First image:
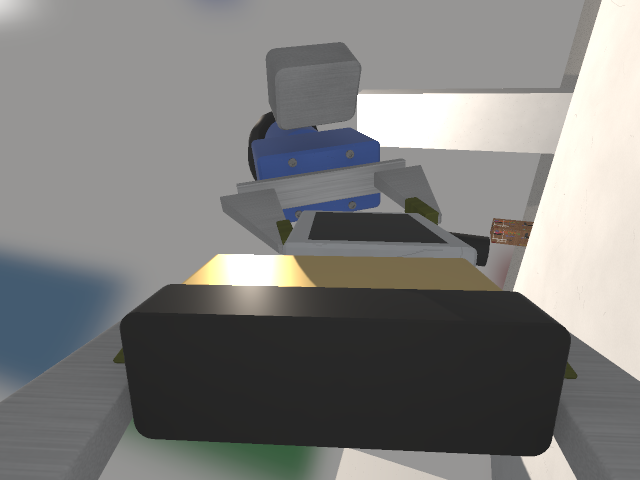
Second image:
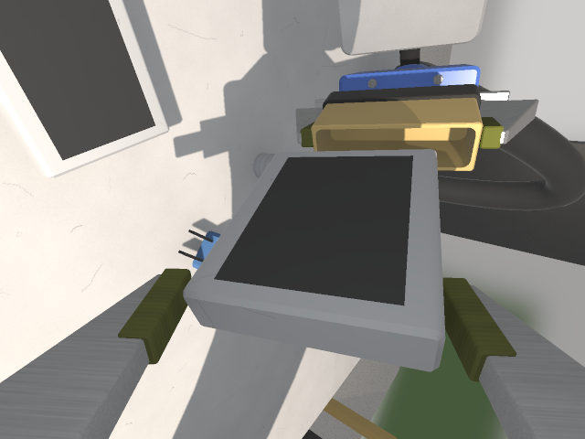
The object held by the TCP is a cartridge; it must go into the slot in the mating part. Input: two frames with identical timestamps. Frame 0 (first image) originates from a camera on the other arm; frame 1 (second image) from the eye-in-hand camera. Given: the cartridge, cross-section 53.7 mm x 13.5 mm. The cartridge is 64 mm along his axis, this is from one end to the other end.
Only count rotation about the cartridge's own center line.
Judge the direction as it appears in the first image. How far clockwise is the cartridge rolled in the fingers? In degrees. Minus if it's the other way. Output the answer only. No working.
9
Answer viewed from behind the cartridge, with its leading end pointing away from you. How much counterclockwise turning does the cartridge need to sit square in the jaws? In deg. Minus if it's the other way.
-9
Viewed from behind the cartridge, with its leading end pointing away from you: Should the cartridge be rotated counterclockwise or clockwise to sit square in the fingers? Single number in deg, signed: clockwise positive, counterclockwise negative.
9
